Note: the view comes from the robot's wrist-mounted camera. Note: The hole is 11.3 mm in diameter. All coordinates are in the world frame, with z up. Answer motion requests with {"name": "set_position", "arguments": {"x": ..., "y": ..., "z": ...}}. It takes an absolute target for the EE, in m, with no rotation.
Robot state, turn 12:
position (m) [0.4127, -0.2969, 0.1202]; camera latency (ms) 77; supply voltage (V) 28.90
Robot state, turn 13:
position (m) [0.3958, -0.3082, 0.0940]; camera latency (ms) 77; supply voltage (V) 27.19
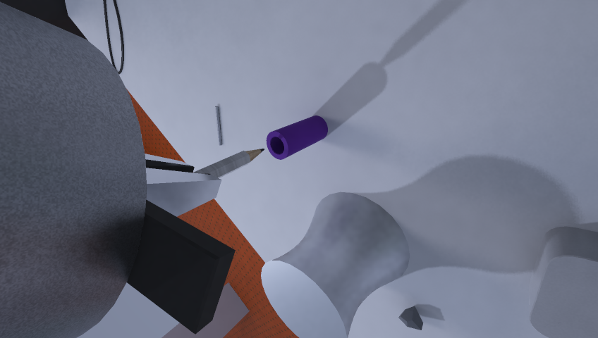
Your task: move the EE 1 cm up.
{"name": "set_position", "arguments": {"x": 0.3958, "y": -0.3082, "z": 0.1040}}
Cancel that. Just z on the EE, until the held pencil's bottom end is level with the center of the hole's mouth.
{"name": "set_position", "arguments": {"x": 0.3958, "y": -0.3082, "z": 0.0875}}
